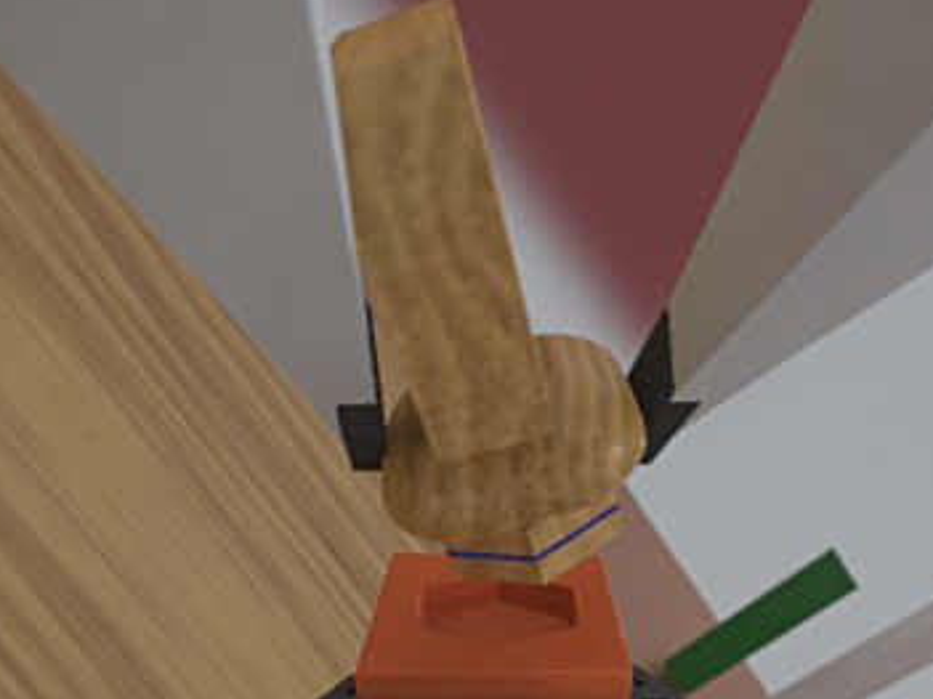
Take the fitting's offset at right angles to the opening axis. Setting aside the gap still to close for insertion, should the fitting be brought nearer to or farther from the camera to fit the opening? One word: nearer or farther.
farther
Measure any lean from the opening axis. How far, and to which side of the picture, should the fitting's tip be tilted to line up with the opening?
16° to the left
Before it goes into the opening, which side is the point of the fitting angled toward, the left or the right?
It's angled toward the right.
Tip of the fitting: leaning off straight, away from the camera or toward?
Away
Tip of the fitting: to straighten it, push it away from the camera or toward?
Toward
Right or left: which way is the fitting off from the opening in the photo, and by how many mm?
Right, 6.6 mm
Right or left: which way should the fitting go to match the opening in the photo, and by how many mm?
Left, 6.6 mm
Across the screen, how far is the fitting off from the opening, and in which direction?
6.6 mm to the right
